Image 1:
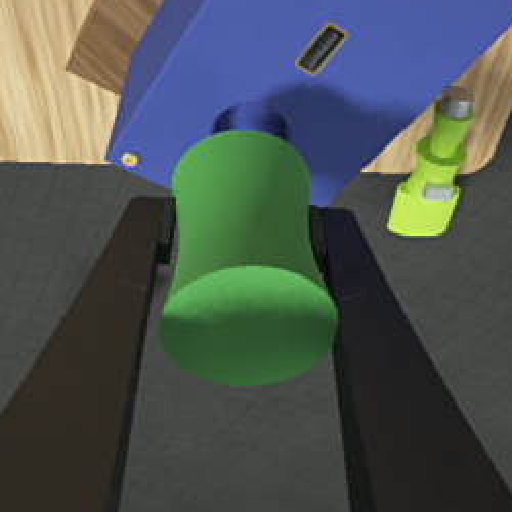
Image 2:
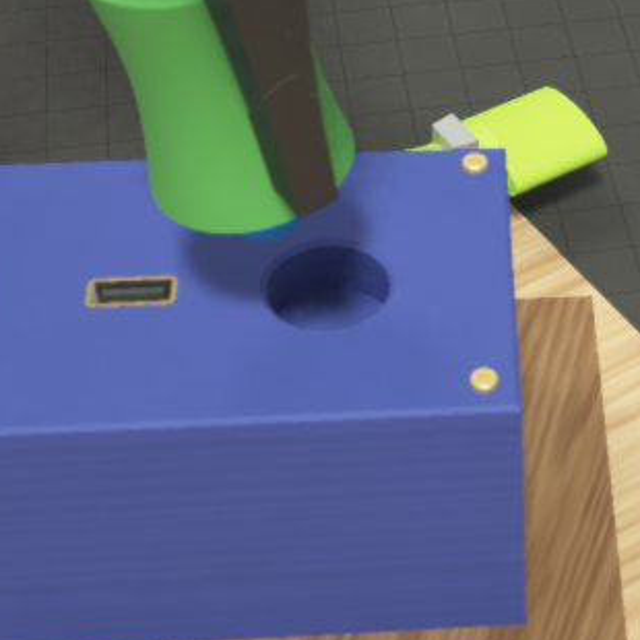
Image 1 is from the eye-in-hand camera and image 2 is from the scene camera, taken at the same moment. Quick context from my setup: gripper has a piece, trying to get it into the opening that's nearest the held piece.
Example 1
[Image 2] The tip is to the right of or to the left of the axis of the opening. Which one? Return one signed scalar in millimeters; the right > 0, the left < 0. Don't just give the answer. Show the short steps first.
Tip at (268, 214), opening at (327, 283)
Gap along the axis ≈ 21.5 mm
Pushed straight in, it lands at (281, 316)
Its miss has a component of 49.3 px to the left
Scale that way ≈ 6.4 px/mm
Offset = 49.3 / 6.4 = 7.7 mm
=> -7.7
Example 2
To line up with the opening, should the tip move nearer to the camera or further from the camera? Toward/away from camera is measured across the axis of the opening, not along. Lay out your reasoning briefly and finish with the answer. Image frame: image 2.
Image 2: tip at (268, 214), opening at (327, 283)
Image 1: tip at (239, 161), opening at (250, 135)
Let g be the gap along the axis, d the offset away from image 2's camera, and s the offset to the right in image 2
s ≈ -7.7 mm
In image 2 it looks 11.2 mm out along the axis: 0.73 g + 0.69 d + 0.01 s = 11.2
In image 1 it looks -2.4 mm across the axis (right is positive): 0.9 d - 0.43 s = -2.4
Solving: g = 21.4 mm, d = -6.3 mm
=> Further
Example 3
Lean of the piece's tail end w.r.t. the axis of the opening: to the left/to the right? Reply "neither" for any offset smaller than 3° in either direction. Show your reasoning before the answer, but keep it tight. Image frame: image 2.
Tip at (268, 214)
30 mm back along its center line: (220, 58)
If it were straight, that would be at (247, 54)
The difference has a component of 27.2 px to the left
At about 7.29 px/mm, that's 27.2 / 7.29 = 3.7 mm
Its tail end leans asin(3.7 / 30) = 7° that way, so its tip points to the right
=> Left
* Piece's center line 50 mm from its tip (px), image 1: (249, 329)
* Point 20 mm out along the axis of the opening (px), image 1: (249, 187)
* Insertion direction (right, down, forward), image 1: [0.01, -0.71, 0.71]
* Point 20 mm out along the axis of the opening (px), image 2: (317, 188)
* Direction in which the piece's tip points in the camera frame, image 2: [0.09, 0.71, 0.69]
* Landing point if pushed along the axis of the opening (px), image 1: (241, 105)
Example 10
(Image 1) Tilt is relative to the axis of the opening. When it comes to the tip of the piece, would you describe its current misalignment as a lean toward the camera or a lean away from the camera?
Away
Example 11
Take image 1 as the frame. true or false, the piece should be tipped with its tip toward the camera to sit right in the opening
true
